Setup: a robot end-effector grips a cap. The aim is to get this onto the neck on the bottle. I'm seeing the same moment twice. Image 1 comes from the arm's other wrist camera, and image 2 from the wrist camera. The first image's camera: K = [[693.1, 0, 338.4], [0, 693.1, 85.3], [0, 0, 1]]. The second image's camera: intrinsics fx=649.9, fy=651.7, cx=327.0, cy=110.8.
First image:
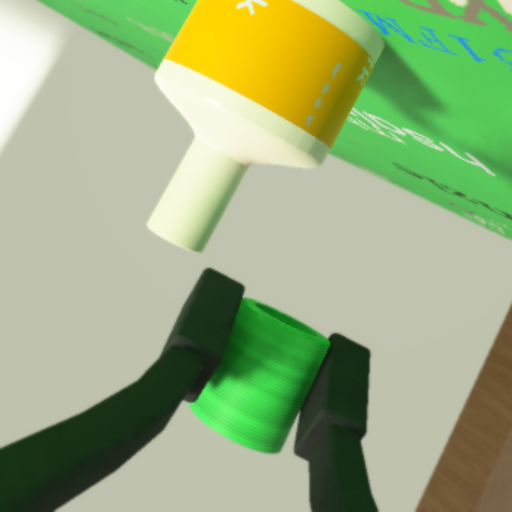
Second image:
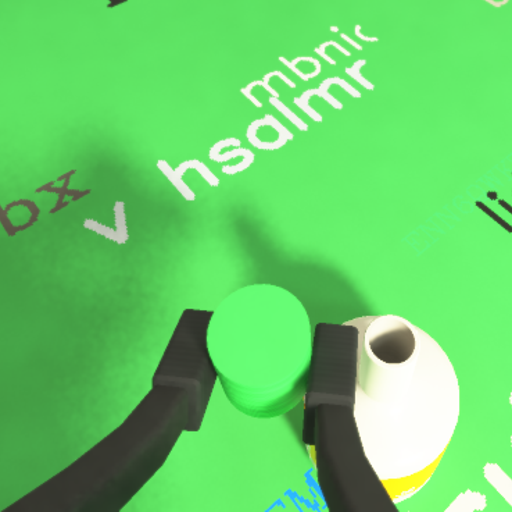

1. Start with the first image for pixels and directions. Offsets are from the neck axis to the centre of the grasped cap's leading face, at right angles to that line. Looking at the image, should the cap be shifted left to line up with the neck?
Yes

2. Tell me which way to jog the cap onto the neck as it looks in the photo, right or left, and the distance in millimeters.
Left, 23.7 millimeters

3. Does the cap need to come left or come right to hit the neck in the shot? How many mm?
Left, 23.7 mm

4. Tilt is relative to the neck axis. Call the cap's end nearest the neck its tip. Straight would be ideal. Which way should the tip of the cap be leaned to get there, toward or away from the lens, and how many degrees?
Toward the lens, 4°

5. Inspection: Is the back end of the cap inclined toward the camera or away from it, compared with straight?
The back end is inclined 4° toward the camera.

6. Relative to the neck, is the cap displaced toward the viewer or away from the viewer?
Toward the viewer

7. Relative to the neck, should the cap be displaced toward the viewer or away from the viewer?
Away from the viewer

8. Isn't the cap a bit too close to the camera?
Yes
